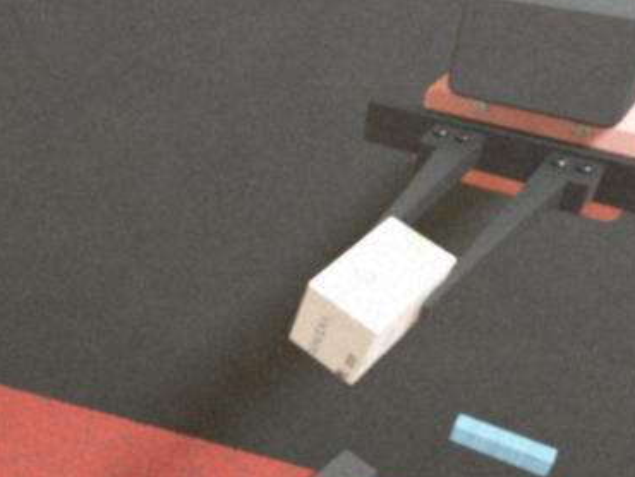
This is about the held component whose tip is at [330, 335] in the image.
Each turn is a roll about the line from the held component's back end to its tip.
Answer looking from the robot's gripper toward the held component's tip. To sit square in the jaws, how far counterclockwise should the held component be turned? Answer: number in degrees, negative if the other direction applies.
-14
